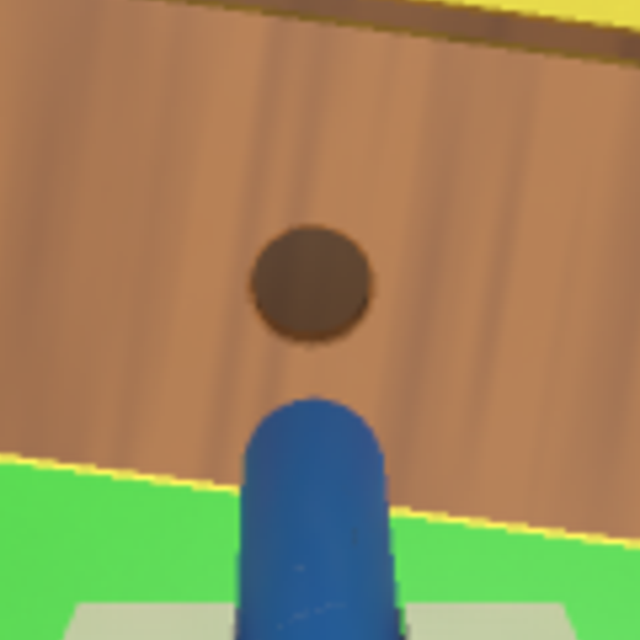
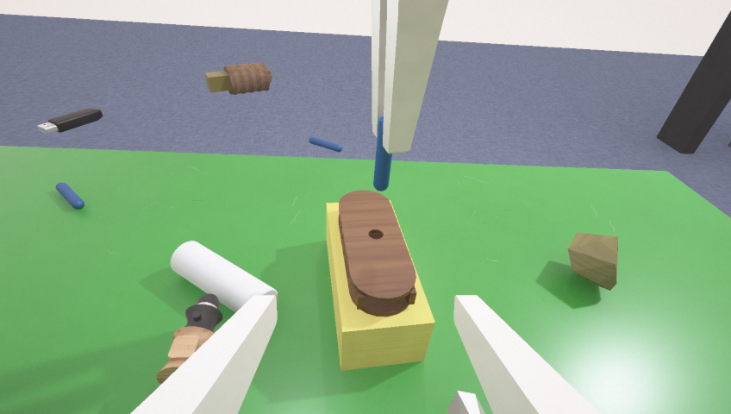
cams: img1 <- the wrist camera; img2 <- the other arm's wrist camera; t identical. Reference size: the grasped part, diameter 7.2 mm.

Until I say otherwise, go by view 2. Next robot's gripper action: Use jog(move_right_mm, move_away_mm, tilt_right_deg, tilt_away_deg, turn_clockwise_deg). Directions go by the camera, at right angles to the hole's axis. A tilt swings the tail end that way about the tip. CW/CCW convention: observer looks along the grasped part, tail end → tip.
jog(0.0, 0.0, 0, 0, 0)
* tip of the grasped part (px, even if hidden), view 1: x=312, y=445
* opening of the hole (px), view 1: x=311, y=286
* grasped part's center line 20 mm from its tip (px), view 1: x=317, y=607
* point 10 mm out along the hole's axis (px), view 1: x=311, y=338
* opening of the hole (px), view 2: x=375, y=233
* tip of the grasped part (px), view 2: x=380, y=189
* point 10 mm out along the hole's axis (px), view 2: x=377, y=218
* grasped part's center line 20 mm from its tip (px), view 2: x=384, y=151
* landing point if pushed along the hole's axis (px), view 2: x=375, y=233
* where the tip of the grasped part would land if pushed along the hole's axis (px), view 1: x=311, y=286
